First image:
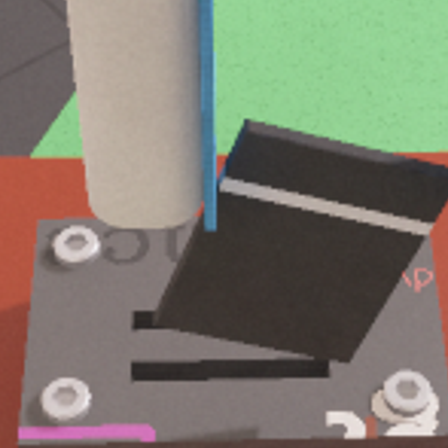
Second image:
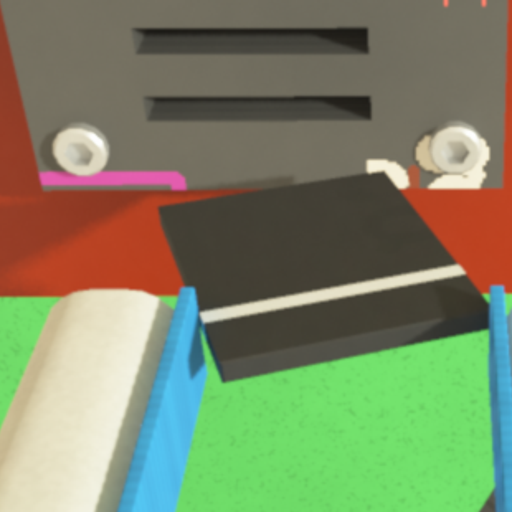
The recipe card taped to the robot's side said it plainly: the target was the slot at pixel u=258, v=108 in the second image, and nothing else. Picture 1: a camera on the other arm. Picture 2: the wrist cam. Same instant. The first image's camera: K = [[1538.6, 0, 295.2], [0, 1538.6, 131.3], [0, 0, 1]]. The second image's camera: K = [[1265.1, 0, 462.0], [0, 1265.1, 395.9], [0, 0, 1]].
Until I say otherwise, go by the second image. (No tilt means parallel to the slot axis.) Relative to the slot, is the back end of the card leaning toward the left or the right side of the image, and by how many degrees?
Toward the right side, 17 degrees
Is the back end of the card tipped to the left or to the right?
right
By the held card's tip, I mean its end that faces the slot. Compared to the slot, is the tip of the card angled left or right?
Left.
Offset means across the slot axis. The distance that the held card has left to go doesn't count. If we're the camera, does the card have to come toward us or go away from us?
toward us
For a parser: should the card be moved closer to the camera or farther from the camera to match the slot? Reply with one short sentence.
It should be moved closer to the camera.
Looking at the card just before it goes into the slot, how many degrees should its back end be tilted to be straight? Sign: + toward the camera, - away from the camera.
-10°
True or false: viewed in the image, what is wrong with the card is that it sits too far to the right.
True
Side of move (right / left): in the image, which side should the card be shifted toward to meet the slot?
Left
